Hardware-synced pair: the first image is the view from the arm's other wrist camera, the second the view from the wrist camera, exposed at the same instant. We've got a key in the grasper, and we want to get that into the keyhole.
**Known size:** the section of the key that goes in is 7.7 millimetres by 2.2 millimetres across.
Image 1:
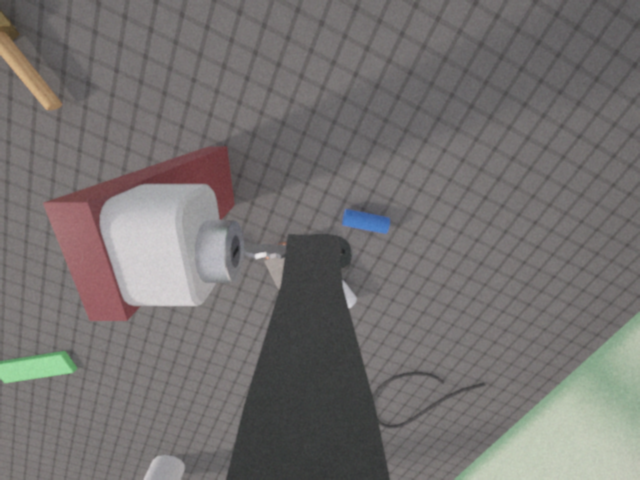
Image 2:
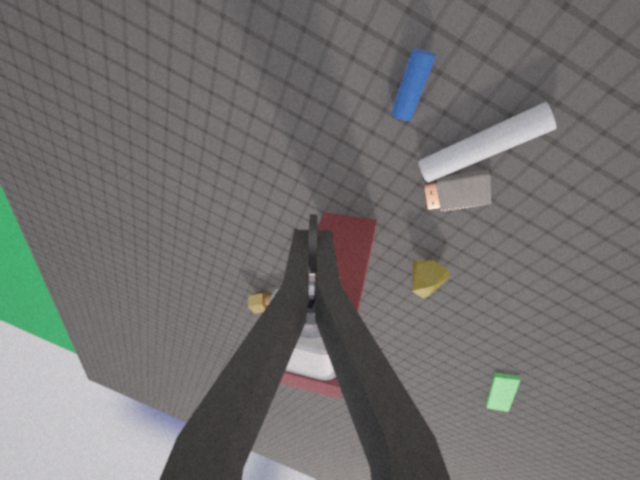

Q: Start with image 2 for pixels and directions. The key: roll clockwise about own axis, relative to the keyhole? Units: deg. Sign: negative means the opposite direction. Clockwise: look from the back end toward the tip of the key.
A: -15
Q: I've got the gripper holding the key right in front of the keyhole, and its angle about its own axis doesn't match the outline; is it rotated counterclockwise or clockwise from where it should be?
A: It's rotated 15° counterclockwise from where it should be.
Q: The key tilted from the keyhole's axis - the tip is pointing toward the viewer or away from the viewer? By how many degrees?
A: 1° toward
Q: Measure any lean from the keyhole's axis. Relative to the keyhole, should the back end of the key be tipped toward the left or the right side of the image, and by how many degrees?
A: Toward the left side, 3 degrees
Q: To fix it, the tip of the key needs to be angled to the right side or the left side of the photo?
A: It needs to be angled to the right side.
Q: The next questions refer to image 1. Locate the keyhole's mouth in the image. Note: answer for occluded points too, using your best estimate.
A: (235, 251)
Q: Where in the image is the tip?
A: (244, 251)
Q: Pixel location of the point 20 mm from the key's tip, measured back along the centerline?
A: (292, 252)
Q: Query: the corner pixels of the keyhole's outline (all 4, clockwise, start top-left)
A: (238, 244), (238, 250), (233, 258), (232, 253)
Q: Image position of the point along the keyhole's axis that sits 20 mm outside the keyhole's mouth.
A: (283, 251)
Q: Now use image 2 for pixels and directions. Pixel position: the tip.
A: (311, 296)
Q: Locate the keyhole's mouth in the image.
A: (311, 301)
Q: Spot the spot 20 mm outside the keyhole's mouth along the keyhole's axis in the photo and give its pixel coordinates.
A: (310, 274)
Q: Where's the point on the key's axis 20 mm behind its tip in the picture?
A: (312, 267)
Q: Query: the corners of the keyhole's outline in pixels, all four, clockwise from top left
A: (311, 294), (316, 295), (312, 309), (306, 307)
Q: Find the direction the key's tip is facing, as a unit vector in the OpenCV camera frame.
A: [-0.04, 0.77, 0.63]
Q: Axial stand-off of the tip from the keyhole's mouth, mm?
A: 3.8 mm
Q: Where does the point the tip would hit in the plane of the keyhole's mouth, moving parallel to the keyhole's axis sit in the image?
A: (311, 301)
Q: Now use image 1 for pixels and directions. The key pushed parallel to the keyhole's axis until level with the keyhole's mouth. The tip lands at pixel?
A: (235, 251)
